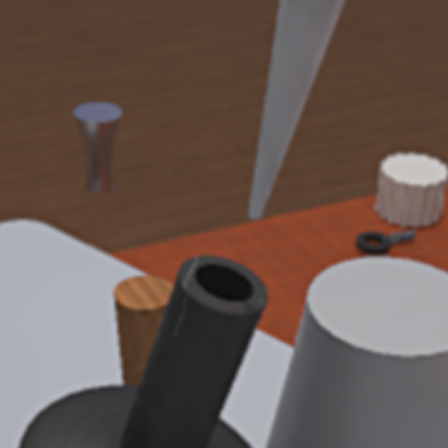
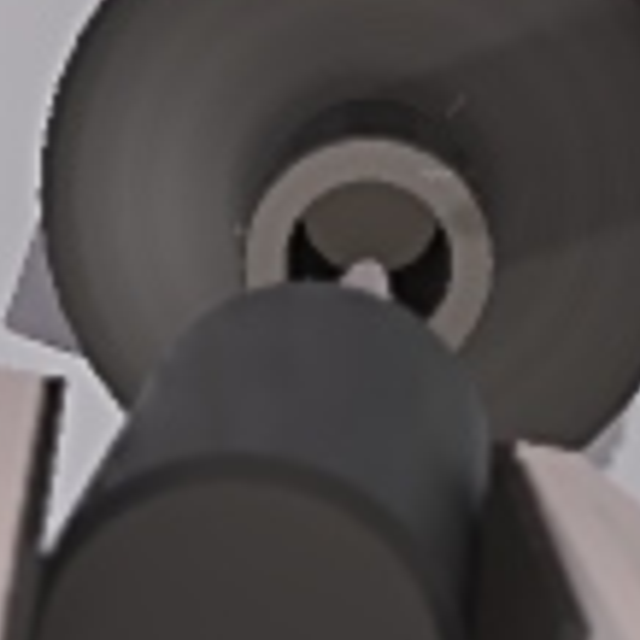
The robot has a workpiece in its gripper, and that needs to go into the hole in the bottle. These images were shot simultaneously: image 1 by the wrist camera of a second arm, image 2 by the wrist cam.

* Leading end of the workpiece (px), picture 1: (254, 216)
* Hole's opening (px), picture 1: (224, 282)
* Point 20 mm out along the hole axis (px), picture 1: (255, 200)
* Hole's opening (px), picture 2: (368, 263)
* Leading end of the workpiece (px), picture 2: (368, 276)
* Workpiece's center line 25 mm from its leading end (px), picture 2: (343, 355)
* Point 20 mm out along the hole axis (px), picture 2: (366, 296)
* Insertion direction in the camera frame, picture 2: [0.08, -0.16, 0.98]
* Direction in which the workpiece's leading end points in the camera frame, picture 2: [0.13, -0.23, 0.96]
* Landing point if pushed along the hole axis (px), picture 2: (369, 251)
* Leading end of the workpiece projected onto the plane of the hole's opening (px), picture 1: (228, 283)

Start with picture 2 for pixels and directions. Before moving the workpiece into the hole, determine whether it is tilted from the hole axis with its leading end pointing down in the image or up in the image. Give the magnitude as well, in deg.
4 degrees up

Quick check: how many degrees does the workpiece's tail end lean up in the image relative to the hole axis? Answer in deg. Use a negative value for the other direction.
-4

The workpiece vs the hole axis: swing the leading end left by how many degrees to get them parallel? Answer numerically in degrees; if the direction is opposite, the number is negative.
3

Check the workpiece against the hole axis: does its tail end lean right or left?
Left
